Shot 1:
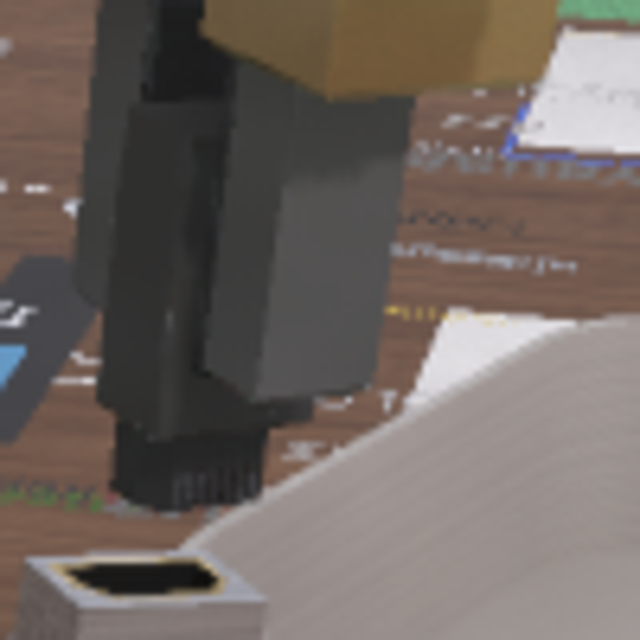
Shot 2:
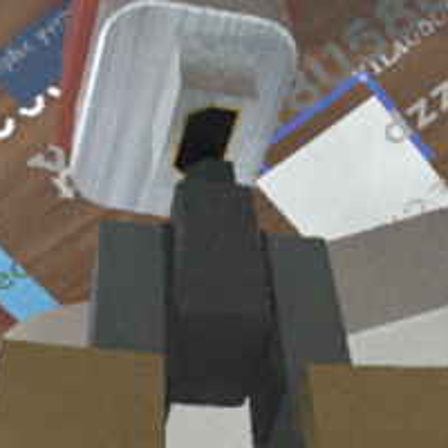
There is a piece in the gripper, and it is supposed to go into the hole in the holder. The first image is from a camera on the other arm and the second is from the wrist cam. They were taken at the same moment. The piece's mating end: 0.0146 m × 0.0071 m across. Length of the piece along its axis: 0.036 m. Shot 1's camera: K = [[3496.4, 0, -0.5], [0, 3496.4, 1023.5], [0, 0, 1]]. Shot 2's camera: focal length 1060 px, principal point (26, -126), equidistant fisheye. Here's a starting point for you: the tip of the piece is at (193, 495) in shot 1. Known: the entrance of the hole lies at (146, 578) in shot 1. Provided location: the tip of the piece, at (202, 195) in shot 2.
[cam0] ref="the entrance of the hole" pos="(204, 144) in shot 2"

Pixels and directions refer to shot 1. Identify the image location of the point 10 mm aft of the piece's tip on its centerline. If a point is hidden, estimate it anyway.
(205, 394)
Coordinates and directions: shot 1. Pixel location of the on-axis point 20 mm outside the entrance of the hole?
(179, 377)
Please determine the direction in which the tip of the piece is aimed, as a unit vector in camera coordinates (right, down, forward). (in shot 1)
[-0.09, 0.87, 0.49]
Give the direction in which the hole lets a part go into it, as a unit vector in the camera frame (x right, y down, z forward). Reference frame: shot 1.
[-0.14, 0.87, 0.47]
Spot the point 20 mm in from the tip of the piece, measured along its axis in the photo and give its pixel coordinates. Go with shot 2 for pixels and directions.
(208, 280)
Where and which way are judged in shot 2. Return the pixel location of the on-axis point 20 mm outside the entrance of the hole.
(209, 227)
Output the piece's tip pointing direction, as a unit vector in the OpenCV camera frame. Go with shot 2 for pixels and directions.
[0.09, -0.34, 0.94]
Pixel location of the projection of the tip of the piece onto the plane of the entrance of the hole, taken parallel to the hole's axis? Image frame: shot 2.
(200, 163)
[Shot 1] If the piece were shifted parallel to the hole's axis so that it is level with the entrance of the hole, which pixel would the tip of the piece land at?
(180, 575)
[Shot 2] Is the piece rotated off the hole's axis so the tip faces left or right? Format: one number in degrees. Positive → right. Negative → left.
-1
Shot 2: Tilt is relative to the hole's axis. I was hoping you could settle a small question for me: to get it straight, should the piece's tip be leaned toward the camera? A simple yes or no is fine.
Yes
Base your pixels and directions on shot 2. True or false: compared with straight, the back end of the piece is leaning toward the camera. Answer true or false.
true
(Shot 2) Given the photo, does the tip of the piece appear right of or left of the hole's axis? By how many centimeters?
left, 0.07 cm
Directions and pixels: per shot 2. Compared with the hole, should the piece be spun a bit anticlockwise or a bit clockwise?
clockwise
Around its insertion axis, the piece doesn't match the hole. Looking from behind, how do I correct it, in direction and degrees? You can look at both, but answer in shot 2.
Clockwise by 5°
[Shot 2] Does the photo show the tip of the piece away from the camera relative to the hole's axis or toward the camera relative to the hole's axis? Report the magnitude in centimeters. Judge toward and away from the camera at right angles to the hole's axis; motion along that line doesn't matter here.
away, 0.39 cm
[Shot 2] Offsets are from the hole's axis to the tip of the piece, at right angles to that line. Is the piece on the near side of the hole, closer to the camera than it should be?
No
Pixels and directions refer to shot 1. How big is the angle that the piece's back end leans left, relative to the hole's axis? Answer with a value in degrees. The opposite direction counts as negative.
+3
